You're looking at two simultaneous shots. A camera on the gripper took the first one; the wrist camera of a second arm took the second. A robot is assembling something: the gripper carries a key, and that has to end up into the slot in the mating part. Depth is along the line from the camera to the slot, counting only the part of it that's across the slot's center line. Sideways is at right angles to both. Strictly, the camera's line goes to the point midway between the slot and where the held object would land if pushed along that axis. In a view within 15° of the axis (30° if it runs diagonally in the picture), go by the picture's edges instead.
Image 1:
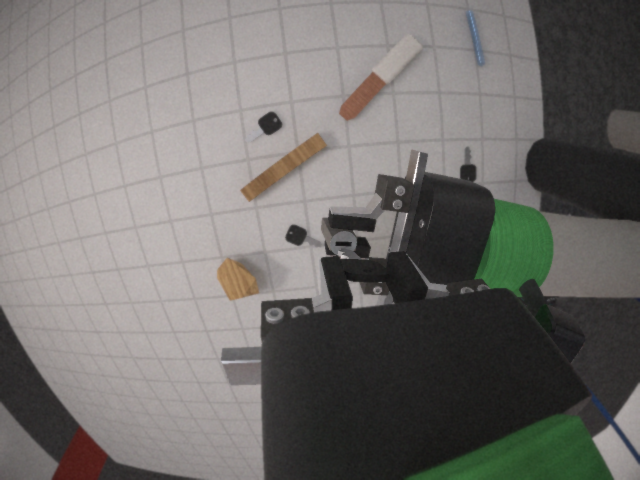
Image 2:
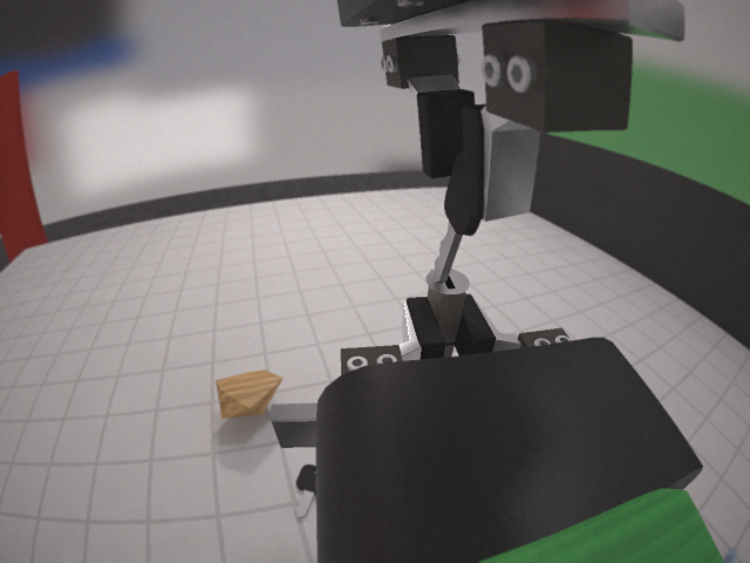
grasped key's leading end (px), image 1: (342, 250)
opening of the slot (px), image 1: (343, 243)
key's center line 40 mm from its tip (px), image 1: (367, 275)
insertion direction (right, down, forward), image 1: [-0.15, -0.39, 0.91]
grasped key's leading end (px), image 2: (436, 280)
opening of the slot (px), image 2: (447, 280)
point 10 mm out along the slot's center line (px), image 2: (451, 255)
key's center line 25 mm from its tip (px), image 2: (459, 213)
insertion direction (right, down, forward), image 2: [-0.01, 0.81, 0.59]
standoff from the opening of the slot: 0.4 mm
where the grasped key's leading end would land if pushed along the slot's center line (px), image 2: (436, 281)
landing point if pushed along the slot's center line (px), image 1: (342, 250)

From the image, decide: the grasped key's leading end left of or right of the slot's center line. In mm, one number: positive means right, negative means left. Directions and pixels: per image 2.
-3.7

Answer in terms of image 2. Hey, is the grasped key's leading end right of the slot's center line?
no

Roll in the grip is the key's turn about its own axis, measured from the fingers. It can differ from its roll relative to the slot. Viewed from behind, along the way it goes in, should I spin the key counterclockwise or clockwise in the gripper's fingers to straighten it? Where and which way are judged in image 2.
counterclockwise

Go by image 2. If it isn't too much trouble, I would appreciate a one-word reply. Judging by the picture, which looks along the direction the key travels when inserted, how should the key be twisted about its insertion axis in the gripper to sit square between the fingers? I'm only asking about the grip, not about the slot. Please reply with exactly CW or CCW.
CCW

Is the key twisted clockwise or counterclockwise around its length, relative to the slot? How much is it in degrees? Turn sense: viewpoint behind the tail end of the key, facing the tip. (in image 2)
clockwise, 1.9 degrees

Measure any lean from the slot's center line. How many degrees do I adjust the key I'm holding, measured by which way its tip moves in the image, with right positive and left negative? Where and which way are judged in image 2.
9.4°

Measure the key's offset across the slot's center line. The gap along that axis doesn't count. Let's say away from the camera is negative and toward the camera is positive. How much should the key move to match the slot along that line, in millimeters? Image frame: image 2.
-1.4 mm

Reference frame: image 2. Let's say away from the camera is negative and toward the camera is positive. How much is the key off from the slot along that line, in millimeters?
+1.4 mm

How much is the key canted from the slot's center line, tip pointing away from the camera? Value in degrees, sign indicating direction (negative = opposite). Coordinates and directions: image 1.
6.9

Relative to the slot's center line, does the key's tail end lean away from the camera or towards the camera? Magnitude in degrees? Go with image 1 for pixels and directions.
towards, 6.9 degrees
